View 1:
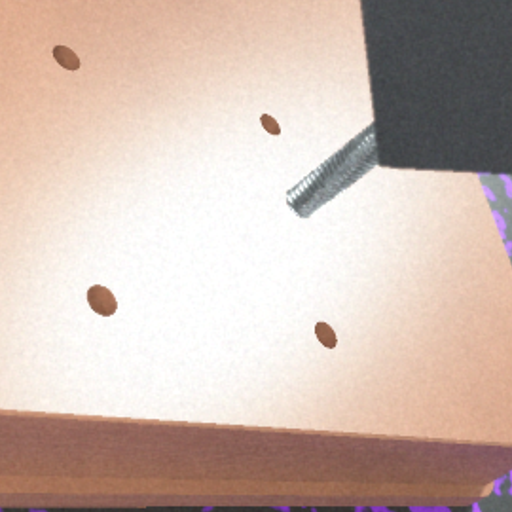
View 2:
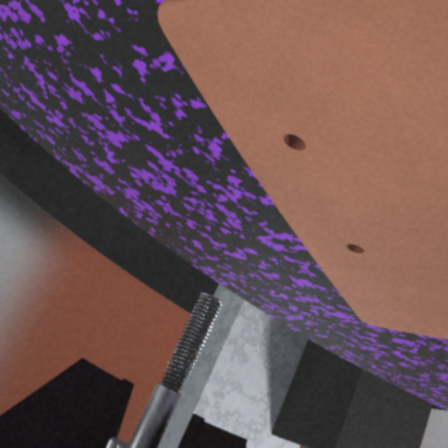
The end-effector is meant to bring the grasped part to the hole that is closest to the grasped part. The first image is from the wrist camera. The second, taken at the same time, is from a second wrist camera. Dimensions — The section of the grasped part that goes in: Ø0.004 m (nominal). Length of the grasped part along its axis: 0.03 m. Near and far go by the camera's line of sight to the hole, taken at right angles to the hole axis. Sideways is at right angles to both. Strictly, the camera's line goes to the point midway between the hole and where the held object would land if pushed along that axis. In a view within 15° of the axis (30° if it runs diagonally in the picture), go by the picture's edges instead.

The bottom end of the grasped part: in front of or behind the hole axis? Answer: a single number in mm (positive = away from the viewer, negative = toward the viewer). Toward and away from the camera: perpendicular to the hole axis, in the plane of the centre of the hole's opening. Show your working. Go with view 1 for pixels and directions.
View 1: tip at (298, 204), hole at (102, 300)
View 2: tip at (212, 298), hole at (294, 142)
Let g be the gap along the axis, d the offset away from view 1's camera, and s the offset downward in view 1
s ≈ 5.3 mm
In view 1 it looks 21.1 mm out along the axis: 0.72 g + 0.69 d - 0.02 s = 21.1
In view 2 it looks -0.7 mm across the axis (right is positive): 0.97 d - 0.24 s = -0.7
Solving: g = 28.9 mm, d = 0.6 mm
So: 0.6

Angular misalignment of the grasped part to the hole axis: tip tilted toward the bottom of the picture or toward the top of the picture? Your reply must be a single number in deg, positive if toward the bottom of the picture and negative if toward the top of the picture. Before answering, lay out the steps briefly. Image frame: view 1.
Tip at (298, 204)
10 mm back along its center line: (362, 153)
If it were straight, that would be at (362, 153)
The difference has a component of 0.0 px toward the bottom of the picture
At about 9.65 px/mm, that's 0.0 / 9.65 = 0.0 mm
Its tail end leans asin(0.0 / 10) = 0° that way
So: 0

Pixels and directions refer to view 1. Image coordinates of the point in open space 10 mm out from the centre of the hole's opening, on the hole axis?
(155, 257)

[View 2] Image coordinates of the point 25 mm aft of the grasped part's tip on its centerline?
(144, 443)

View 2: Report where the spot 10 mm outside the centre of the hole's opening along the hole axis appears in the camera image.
(270, 189)

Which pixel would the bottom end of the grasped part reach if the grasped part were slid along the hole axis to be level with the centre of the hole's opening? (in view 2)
(283, 154)

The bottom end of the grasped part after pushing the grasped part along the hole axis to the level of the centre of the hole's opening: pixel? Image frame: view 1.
(133, 333)
